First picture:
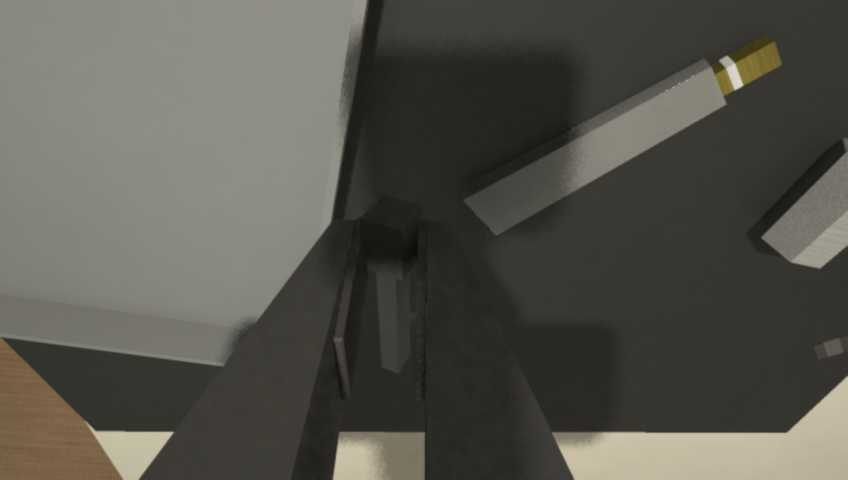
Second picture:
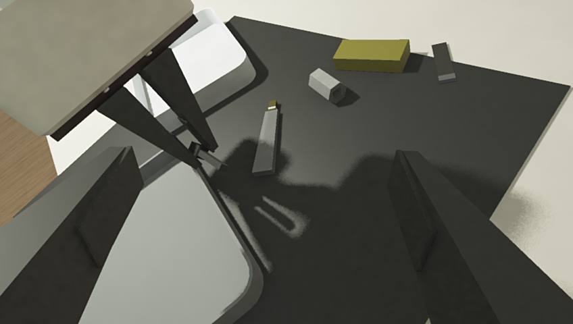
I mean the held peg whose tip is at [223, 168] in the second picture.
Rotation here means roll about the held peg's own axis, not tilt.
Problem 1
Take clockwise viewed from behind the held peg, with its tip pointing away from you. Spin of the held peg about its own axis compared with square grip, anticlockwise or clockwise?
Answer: Clockwise

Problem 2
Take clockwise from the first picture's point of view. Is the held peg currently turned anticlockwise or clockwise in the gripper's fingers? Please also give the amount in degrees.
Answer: Clockwise, 24°

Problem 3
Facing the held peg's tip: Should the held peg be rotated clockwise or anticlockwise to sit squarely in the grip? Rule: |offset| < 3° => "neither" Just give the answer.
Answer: Clockwise

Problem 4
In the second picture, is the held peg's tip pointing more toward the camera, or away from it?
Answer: Toward
